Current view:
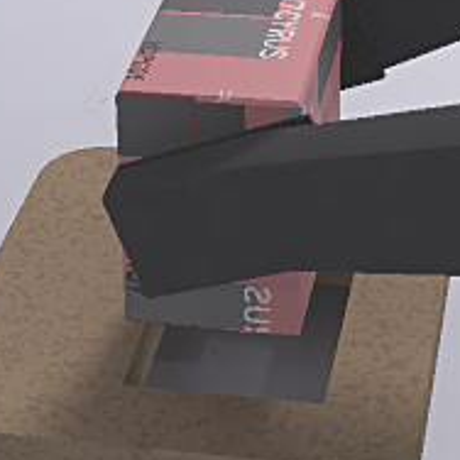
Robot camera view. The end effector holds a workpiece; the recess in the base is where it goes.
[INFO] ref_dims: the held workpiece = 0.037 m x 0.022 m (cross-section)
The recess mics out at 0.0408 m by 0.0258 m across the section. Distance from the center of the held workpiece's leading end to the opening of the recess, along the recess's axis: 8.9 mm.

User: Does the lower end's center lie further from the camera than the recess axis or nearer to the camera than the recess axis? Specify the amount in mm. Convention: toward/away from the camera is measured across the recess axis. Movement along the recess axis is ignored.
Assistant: 1 mm nearer
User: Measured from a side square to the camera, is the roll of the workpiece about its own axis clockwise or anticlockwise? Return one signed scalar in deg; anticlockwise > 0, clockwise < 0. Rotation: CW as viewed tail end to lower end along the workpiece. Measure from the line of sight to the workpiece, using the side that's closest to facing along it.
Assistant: -10.1
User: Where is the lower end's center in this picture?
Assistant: x=237, y=254
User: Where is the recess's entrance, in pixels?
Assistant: x=248, y=308
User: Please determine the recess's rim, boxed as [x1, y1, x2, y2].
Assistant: [122, 225, 362, 404]
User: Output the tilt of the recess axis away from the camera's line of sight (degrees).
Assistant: 57.3
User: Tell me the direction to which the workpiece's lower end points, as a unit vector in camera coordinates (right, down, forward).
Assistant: [0.03, 0.85, 0.52]
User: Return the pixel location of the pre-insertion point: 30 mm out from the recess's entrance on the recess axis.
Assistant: x=247, y=109
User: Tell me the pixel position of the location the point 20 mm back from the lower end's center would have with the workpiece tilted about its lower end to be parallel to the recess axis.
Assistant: x=235, y=119
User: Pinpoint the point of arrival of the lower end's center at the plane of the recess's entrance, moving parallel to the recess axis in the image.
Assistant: x=237, y=311
